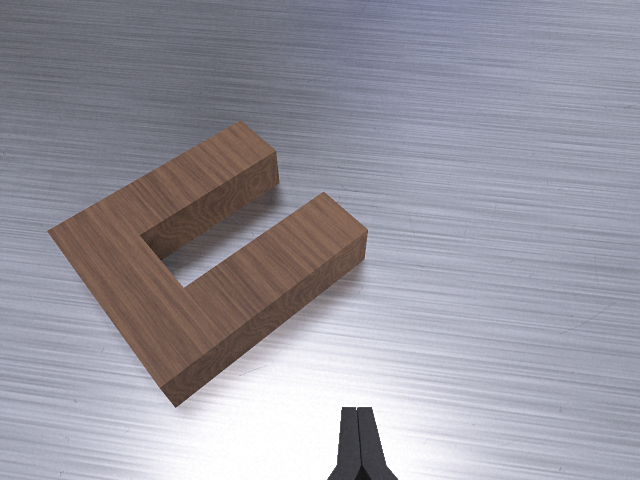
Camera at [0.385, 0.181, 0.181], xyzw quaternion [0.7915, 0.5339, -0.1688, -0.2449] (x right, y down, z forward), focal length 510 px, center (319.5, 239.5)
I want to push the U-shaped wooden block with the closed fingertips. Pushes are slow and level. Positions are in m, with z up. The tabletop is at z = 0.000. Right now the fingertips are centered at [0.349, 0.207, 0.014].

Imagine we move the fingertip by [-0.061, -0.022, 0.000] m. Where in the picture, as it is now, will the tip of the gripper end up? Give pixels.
[234, 292]

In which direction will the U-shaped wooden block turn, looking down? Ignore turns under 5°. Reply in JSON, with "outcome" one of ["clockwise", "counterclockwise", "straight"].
{"outcome": "straight"}

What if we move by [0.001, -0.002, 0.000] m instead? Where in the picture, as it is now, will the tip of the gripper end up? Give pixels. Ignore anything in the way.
[350, 431]

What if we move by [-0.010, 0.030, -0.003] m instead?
[422, 366]
